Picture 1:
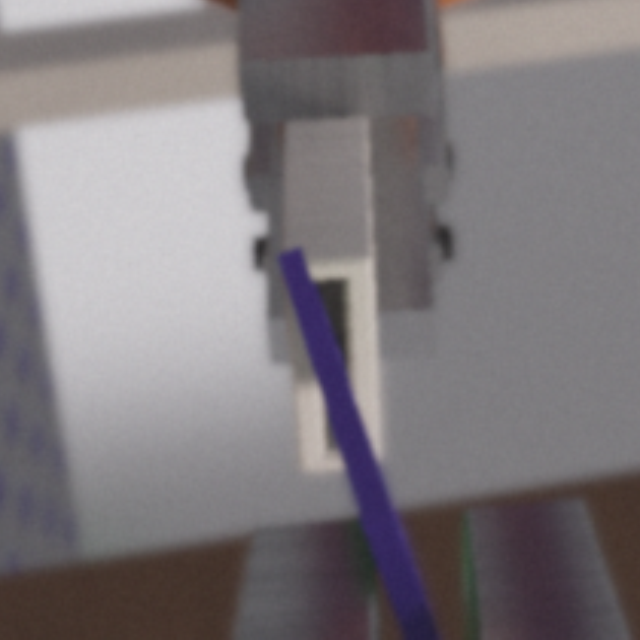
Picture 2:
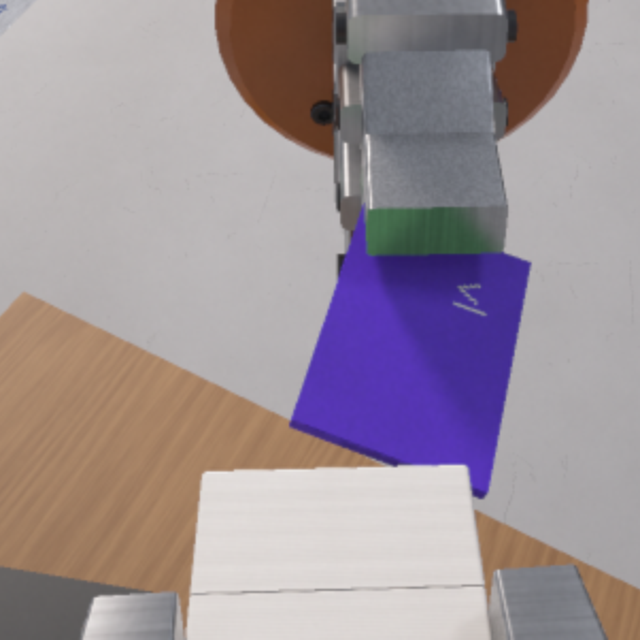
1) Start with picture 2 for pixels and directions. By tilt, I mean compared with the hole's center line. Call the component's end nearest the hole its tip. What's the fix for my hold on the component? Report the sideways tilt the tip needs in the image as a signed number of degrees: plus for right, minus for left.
18.1°
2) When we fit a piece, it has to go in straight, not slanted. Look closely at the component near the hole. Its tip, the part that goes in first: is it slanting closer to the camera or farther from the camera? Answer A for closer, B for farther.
B
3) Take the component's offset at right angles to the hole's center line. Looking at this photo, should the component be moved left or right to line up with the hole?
It should be moved left.
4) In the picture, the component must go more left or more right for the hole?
More left
